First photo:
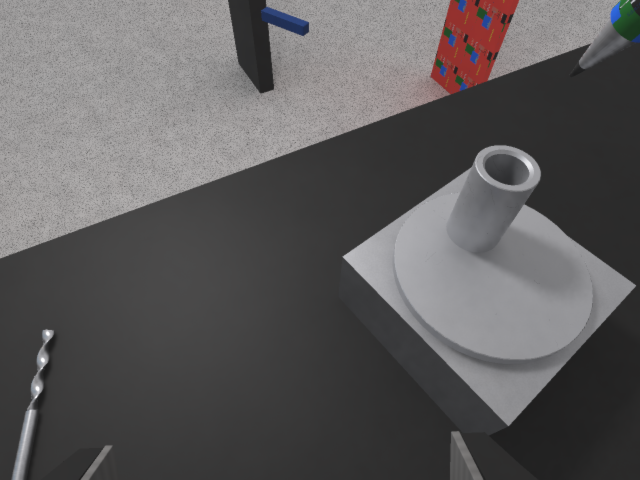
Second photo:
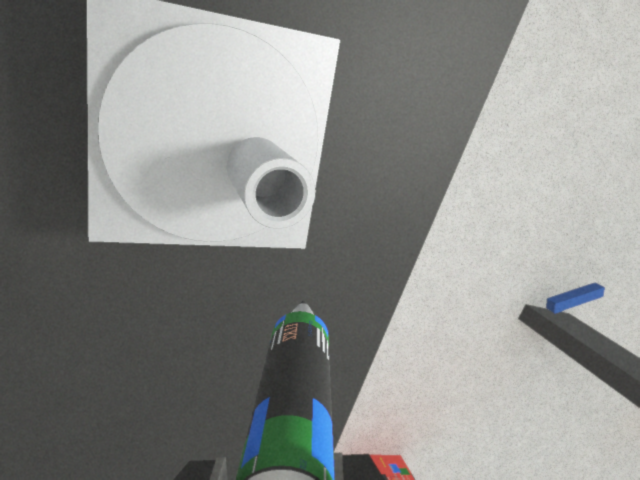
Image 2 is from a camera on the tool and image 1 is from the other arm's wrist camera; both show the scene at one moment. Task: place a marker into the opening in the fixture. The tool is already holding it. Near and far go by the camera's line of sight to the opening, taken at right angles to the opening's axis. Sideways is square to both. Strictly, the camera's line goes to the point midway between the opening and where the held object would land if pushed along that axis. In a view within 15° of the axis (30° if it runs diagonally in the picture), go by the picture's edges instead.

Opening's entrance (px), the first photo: (508, 166)
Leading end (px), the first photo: (571, 75)
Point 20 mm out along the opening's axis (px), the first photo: (525, 134)
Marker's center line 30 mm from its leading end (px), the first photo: (627, 26)
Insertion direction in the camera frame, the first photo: [-0.01, 0.56, 0.83]
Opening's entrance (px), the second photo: (280, 194)
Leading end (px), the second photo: (303, 302)
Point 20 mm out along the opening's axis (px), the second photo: (293, 208)
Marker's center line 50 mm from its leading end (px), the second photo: (297, 365)
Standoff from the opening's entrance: 32.2 mm
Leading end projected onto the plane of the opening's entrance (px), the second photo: (283, 268)
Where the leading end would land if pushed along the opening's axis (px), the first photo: (538, 131)

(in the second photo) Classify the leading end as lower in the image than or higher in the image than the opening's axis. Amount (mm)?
Lower, 34.8 mm

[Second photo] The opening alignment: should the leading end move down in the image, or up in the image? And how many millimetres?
Up, 34.8 mm

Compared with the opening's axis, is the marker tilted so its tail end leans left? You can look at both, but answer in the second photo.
Yes

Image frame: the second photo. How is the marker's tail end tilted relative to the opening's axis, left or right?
Left

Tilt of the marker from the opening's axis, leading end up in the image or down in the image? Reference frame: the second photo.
Down

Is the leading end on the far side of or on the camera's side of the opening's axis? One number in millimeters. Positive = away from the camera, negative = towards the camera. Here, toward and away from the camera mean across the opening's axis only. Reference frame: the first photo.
34.6

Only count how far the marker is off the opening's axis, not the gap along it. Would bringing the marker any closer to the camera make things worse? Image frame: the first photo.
No
